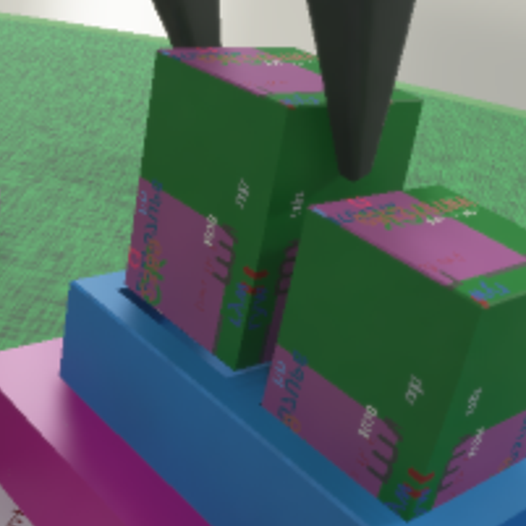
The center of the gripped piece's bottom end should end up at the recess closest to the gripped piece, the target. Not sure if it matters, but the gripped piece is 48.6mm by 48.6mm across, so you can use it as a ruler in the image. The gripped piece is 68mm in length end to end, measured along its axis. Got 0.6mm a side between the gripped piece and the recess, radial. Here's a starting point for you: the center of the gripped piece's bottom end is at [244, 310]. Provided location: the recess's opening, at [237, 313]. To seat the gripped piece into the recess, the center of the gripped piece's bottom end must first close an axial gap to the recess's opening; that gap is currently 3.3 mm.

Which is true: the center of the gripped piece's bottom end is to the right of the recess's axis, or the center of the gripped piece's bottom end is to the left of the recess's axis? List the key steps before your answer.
Lower end at [244, 310], recess at [237, 313]
Gap along the axis ≈ 3.3 mm
Pushed straight in, it lands at [242, 320]
Its miss has a component of 6.6 px to the right
Scale that way ≈ 3.56 px/mm
Offset = 6.6 / 3.56 = 1.9 mm
So: right

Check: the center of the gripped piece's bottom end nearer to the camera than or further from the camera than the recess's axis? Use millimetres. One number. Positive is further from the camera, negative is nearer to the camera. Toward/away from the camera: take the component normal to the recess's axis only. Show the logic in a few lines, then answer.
Lower end at [244, 310], recess at [237, 313]
Gap along the axis ≈ 3.3 mm
Pushed straight in, it lands at [242, 320]
Its miss has a component of 5.8 px nearer to the camera
Scale that way ≈ 1.66 px/mm
Offset = 5.8 / 1.66 = 3.5 mm
So: -3.5
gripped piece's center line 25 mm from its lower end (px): [261, 227]
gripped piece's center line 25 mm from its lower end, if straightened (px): [261, 227]
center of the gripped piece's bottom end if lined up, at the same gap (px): [239, 303]
